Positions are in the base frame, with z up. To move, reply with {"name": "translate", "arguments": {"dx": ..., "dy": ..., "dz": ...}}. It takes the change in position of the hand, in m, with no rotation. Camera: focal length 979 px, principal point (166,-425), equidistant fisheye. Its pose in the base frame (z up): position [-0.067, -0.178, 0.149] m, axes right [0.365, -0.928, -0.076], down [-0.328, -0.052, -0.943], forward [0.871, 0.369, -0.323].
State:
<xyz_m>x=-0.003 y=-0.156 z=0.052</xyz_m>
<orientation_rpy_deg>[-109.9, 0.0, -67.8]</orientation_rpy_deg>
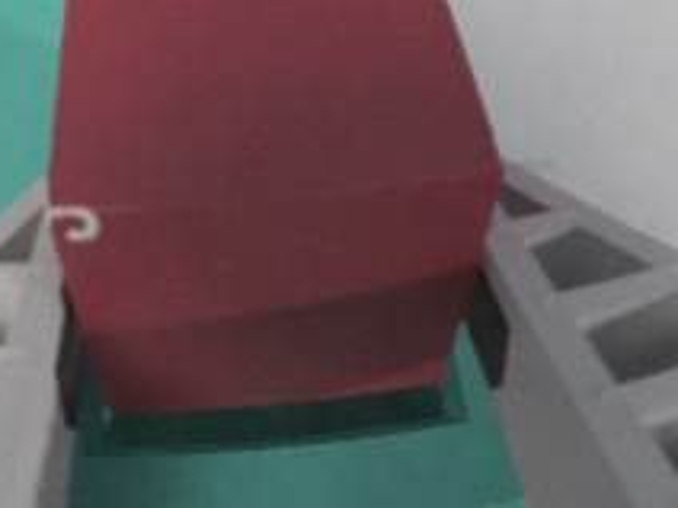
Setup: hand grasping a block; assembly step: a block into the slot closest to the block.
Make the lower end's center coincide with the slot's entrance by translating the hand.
{"name": "translate", "arguments": {"dx": 0.000, "dy": 0.000, "dz": -0.006}}
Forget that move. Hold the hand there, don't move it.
{"name": "translate", "arguments": {"dx": 0.000, "dy": 0.000, "dz": 0.000}}
